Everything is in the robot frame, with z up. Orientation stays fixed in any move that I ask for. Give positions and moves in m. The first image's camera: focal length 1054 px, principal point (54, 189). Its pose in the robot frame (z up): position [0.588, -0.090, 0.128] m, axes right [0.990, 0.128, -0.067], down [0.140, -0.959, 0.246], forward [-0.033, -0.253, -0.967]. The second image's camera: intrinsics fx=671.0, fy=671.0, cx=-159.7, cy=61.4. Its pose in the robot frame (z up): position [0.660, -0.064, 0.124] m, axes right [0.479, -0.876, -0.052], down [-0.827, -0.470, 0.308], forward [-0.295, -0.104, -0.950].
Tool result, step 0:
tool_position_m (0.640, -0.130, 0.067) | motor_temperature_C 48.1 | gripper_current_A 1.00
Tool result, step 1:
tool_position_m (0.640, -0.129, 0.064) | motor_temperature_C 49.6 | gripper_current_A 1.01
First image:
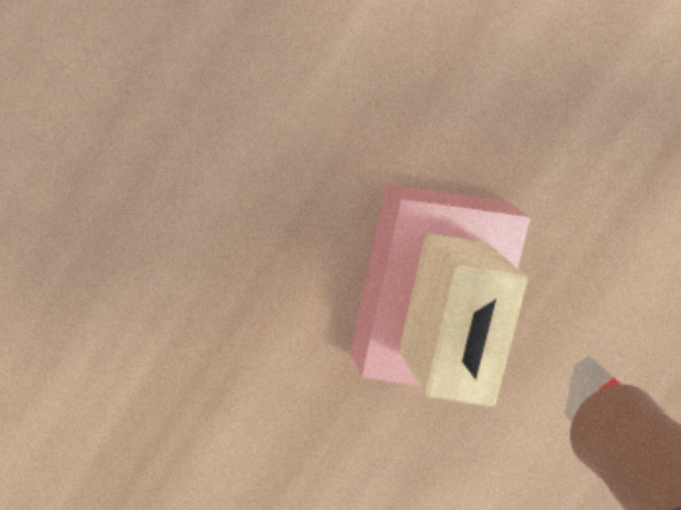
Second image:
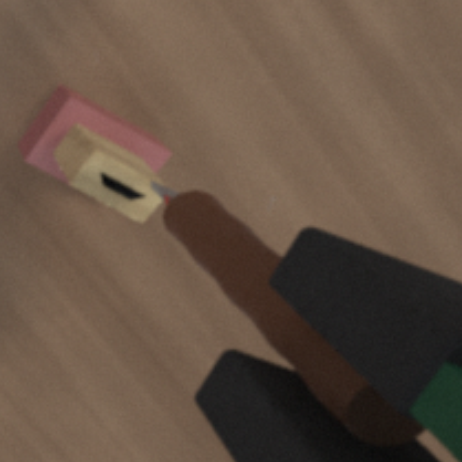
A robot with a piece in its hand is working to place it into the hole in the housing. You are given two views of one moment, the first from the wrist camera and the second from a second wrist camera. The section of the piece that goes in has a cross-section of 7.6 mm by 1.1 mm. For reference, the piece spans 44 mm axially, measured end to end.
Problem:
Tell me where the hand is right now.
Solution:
(0.640, -0.129, 0.064)

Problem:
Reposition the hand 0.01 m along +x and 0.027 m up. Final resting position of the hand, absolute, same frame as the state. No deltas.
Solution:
(0.650, -0.129, 0.091)

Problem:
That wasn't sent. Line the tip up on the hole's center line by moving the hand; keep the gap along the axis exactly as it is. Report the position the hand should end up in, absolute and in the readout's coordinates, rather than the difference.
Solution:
(0.634, -0.129, 0.064)
